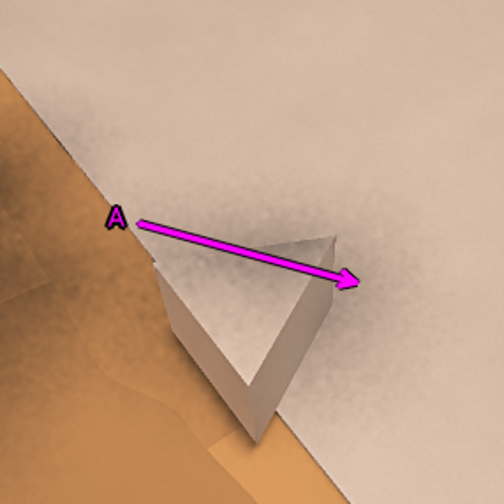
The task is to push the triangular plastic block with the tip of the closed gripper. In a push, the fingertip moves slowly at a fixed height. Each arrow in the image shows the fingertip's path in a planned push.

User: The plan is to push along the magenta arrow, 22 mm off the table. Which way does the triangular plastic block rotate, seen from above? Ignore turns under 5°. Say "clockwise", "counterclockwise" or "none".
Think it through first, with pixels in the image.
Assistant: The push goes from [140, 223] to [355, 282].
In the image, it goes mostly right.
The center of mass is at [250, 325]. Projected to the push's height, it's at [248, 310].
The push's line passes above the center of mass.
Pushing right, above the center of mass, turns it clockwise.
Answer: clockwise
